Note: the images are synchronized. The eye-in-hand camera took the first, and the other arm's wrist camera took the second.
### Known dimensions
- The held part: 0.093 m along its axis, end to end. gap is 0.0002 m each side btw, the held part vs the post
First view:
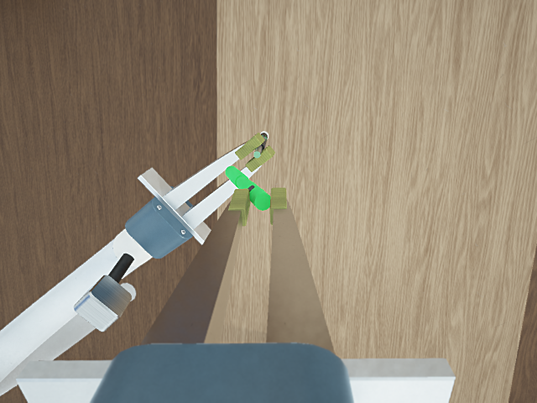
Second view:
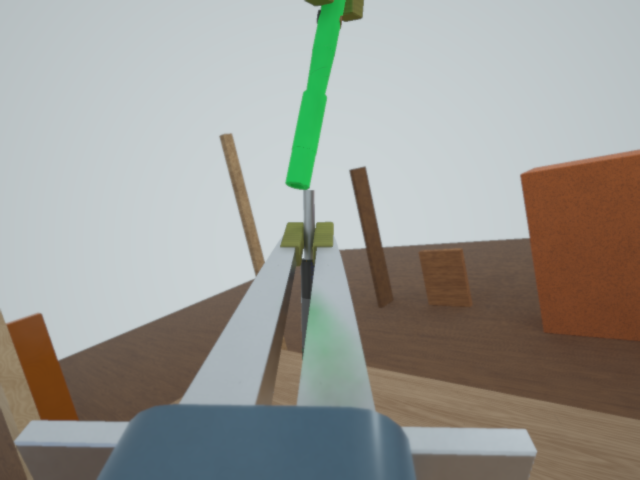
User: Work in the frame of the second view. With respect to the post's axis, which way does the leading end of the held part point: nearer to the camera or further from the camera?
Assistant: nearer
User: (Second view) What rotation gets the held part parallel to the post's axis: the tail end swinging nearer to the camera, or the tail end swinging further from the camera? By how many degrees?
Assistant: nearer, 16 deg
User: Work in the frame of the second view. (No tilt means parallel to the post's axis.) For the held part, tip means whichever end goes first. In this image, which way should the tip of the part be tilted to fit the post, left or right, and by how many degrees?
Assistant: Right, 12 degrees
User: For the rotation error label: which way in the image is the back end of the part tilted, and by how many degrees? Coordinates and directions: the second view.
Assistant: Right, 12°
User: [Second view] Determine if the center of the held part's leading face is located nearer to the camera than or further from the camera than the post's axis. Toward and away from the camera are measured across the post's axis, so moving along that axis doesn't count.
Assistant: nearer
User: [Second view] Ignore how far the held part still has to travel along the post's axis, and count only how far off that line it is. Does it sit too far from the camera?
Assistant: No.
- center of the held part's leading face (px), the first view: (231,171)
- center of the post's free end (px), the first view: (257,154)
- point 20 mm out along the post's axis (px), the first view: (255,159)
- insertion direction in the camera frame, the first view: [0.04, -0.32, 0.95]
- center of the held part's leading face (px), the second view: (297,186)
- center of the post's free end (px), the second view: (308,190)
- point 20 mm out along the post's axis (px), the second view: (308,146)
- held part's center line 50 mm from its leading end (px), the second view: (319,74)
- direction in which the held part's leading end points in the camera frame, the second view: [-0.18, 0.97, -0.15]
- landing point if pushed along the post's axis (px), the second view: (297,190)
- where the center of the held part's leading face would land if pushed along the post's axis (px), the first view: (231,171)
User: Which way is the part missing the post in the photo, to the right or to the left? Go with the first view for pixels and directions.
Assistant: It's missing it to the left.
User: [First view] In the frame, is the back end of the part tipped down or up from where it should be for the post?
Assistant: up
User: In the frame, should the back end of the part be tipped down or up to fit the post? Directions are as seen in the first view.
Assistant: down
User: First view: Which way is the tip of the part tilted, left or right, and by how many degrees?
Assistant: Left, 19 degrees
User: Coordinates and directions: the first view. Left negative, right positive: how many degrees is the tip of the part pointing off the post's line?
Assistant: -19°
